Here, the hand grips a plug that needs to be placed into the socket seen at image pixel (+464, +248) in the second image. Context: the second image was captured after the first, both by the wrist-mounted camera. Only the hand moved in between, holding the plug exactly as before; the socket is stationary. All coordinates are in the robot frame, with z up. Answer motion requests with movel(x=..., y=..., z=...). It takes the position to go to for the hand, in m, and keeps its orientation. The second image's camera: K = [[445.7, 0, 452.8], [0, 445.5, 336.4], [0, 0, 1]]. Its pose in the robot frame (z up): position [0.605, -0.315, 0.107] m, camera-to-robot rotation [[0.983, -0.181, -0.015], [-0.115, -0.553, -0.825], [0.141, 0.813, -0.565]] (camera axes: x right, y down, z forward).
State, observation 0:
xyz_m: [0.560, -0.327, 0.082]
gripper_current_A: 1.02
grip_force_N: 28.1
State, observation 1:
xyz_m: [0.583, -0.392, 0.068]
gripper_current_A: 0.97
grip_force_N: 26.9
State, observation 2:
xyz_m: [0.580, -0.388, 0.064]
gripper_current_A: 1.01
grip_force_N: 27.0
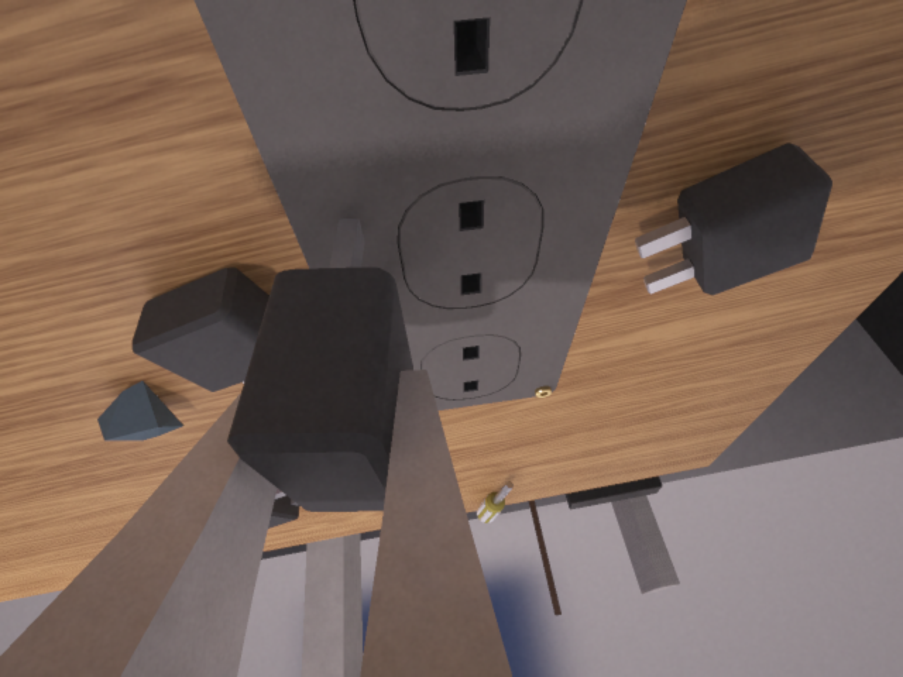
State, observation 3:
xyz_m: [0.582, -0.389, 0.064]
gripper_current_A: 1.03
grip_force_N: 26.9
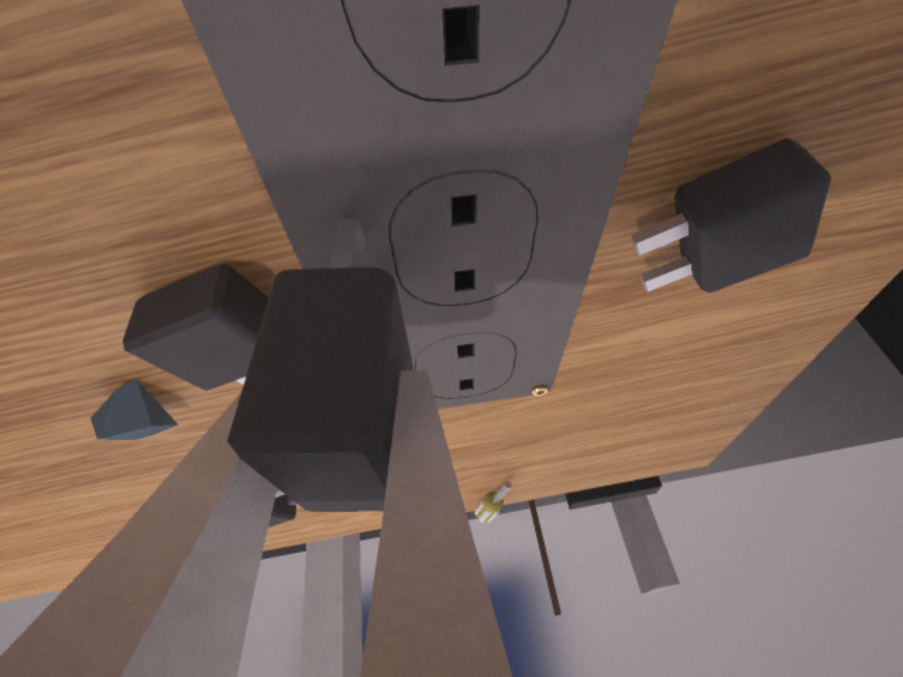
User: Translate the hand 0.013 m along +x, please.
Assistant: movel(x=0.595, y=-0.389, z=0.064)

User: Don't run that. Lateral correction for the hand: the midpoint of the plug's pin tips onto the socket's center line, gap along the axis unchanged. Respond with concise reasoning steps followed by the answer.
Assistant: Now at [0.582, -0.389, 0.064]
Move by [0.024, -0.001, 0.000]
x: 0.582 + 0.024 = 0.606
y: -0.389 - 0.001 = -0.390
z: 0.064 + 0.000 = 0.064
Answer: movel(x=0.606, y=-0.390, z=0.064)
